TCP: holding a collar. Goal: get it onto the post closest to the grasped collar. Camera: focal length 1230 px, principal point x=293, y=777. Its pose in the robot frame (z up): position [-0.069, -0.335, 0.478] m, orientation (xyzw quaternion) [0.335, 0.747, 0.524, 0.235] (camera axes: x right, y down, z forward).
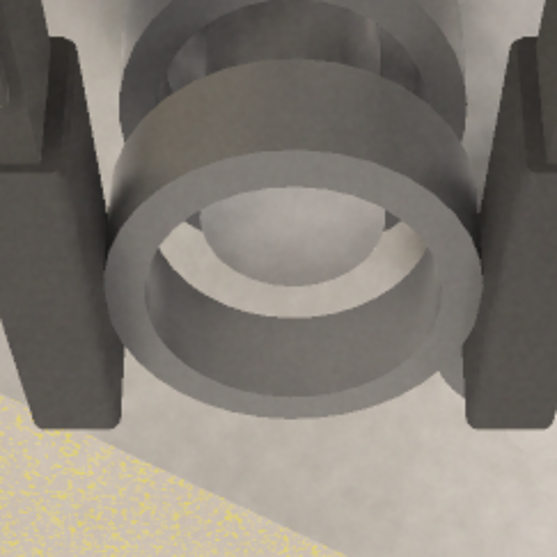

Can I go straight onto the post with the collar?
Yes. It's lined up and straight, so slide it straight on.
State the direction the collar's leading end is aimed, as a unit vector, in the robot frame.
[0.00, 0.00, -1.00]
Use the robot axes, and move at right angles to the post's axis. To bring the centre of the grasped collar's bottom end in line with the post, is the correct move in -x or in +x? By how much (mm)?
1.6 mm +x
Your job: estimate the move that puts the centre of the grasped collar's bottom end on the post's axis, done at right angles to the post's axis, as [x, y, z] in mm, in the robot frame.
[1.6, 1.4, 0.0]
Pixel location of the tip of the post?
x=292, y=220
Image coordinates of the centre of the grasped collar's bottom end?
x=293, y=218
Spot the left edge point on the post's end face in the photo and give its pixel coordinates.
x=200, y=220
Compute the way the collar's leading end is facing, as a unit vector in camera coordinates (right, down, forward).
[0.00, -0.94, 0.34]
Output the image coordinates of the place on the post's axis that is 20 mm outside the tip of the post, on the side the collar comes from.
x=292, y=383
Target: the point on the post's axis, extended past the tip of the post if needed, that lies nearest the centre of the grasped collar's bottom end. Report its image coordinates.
x=292, y=234
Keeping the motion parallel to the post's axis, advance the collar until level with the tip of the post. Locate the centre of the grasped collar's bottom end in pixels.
x=293, y=204
